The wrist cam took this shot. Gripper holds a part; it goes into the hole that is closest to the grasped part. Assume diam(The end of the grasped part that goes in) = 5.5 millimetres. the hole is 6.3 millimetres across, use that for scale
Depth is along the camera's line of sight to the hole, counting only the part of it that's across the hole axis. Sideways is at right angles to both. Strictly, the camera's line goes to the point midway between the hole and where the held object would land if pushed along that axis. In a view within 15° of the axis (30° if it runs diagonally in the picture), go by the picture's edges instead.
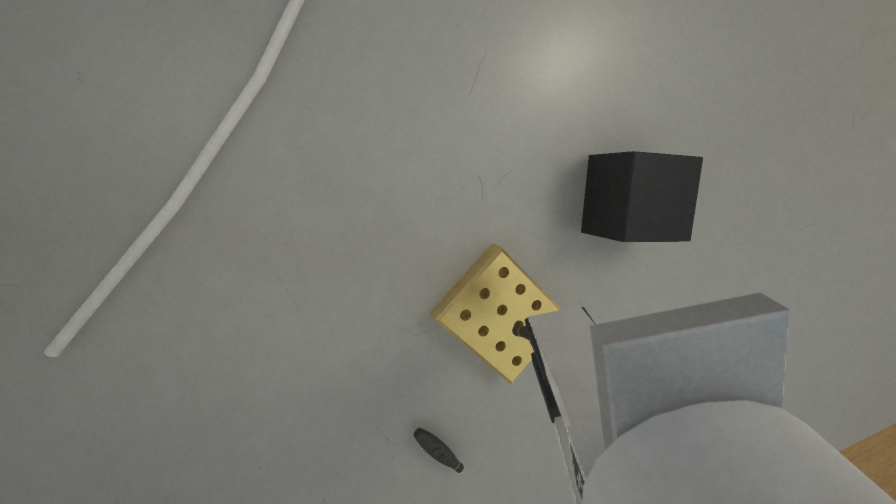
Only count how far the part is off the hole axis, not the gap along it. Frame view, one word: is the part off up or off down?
down
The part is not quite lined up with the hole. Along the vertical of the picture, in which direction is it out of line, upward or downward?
Downward
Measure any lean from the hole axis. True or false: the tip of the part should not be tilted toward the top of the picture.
False
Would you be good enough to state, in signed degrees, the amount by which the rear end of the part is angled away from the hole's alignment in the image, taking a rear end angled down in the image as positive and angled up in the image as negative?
-21°
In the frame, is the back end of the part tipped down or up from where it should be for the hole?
up
